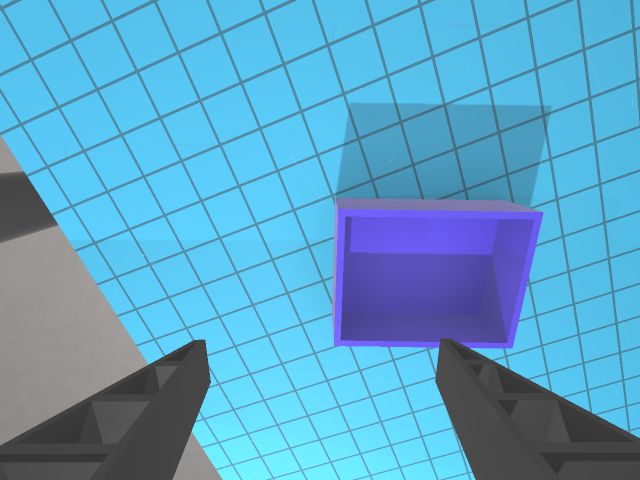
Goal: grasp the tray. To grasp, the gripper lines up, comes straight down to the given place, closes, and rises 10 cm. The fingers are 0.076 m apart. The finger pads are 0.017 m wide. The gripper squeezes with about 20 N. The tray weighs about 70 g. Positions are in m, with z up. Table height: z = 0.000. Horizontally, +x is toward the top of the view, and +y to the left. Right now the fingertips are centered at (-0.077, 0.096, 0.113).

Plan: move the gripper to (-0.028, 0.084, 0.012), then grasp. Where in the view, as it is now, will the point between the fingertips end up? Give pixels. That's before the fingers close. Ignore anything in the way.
(341, 177)

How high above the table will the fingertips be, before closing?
0.012 m

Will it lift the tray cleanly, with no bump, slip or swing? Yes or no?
No

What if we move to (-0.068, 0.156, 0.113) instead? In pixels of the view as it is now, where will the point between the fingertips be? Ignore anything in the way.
(138, 334)

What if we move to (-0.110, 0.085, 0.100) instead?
(349, 406)
